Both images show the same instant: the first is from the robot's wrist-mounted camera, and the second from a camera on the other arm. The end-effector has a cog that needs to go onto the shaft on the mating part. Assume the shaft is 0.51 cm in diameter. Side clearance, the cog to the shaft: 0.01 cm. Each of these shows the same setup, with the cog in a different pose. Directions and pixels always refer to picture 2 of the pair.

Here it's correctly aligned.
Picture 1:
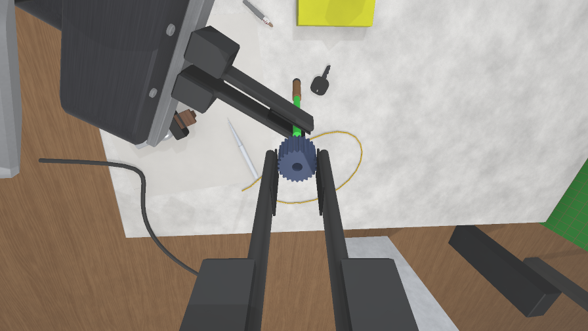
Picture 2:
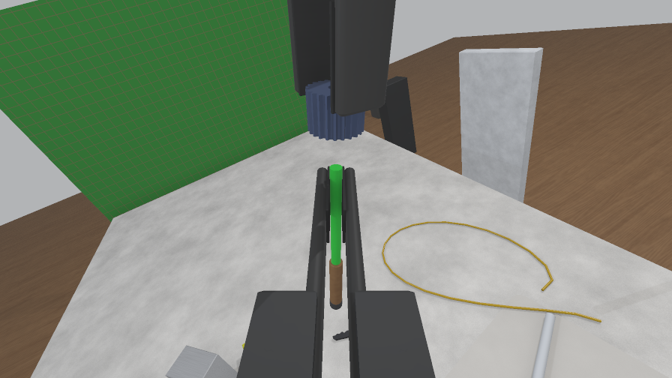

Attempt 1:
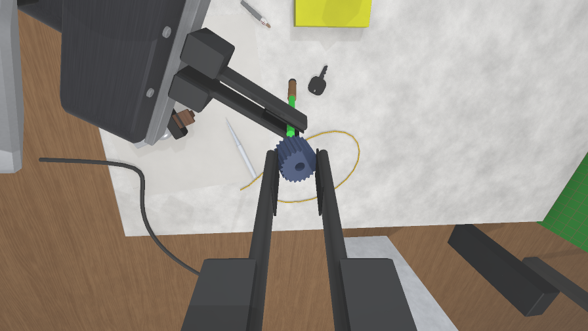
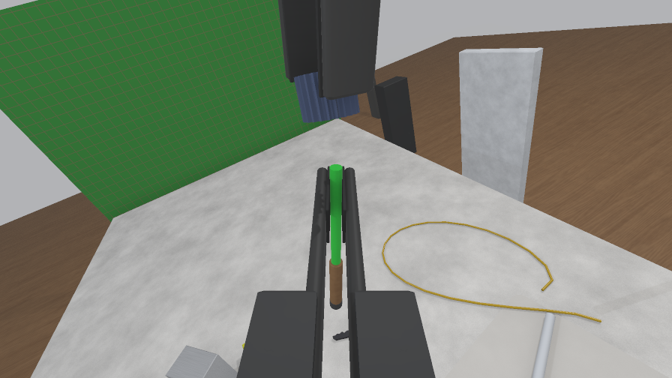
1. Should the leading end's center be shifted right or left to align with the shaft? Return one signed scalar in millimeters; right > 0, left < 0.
1.6
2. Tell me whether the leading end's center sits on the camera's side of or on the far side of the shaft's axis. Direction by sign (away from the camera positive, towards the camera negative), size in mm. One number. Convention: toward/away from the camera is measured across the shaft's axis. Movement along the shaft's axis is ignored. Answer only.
-0.1
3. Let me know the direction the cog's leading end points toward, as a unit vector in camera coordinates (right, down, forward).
[0.17, 0.92, 0.35]

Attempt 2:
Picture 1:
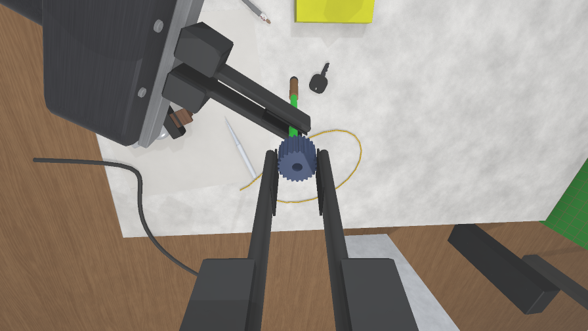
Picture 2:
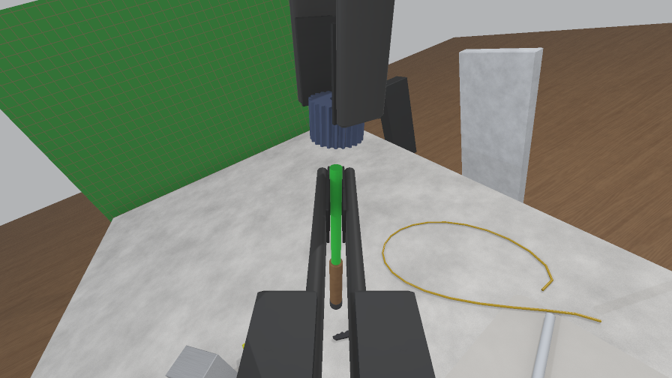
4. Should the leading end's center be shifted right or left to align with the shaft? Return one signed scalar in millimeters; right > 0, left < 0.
-0.3
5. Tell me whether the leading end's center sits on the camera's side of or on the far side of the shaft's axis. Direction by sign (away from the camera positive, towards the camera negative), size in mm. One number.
2.8
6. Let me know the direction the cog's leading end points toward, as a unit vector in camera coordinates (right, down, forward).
[-0.02, 0.82, 0.58]

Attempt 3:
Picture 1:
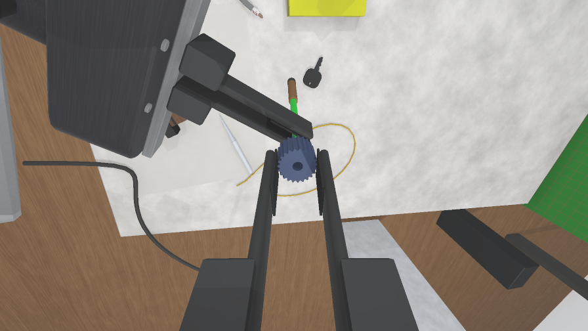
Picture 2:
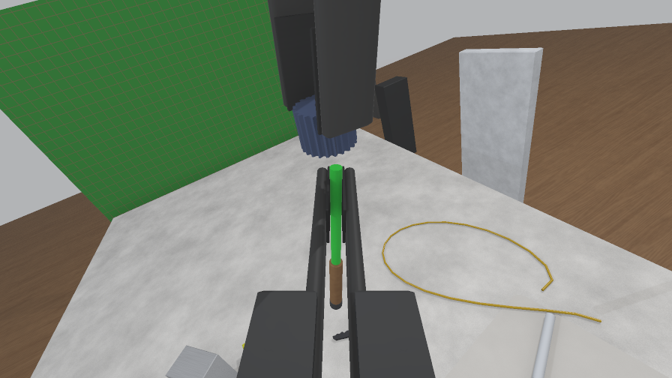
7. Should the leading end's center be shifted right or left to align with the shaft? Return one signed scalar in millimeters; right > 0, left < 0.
2.5
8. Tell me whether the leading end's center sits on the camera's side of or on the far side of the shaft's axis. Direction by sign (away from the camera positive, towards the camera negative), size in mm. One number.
-3.1
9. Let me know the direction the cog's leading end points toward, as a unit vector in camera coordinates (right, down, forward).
[0.13, 0.76, 0.63]
